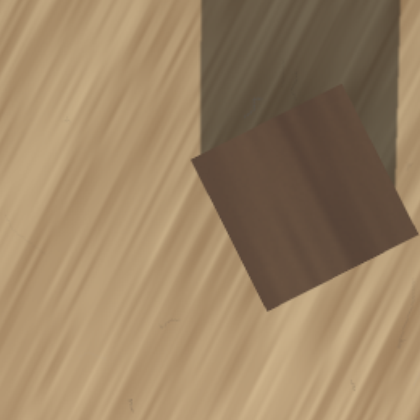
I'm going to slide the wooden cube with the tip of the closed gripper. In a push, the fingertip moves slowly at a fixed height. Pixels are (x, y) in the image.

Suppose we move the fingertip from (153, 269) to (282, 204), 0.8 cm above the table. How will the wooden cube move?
It slides along with almost no turn.
